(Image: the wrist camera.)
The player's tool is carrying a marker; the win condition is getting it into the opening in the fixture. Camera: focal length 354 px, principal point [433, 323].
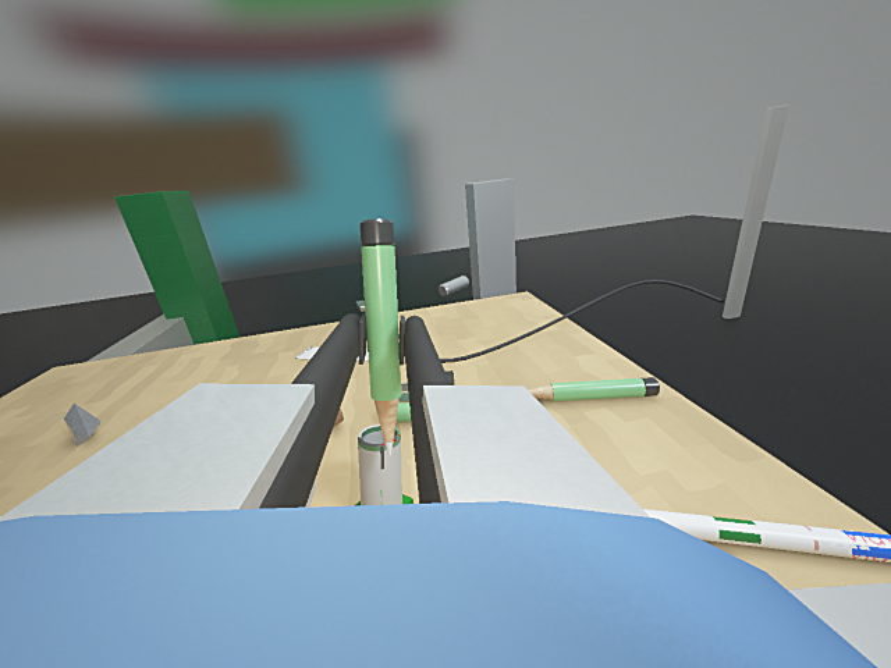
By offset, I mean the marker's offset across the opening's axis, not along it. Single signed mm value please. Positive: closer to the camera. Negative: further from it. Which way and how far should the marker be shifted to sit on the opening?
-21.4
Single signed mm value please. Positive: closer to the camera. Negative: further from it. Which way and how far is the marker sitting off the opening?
21.4
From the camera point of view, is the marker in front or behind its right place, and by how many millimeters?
In front, 21.4 mm
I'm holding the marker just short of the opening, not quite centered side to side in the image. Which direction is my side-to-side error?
Rightward.
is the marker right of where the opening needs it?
yes
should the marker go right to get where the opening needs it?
no
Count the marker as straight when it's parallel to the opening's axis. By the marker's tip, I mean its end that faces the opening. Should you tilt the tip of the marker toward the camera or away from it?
away
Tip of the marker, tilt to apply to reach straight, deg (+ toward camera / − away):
-2°
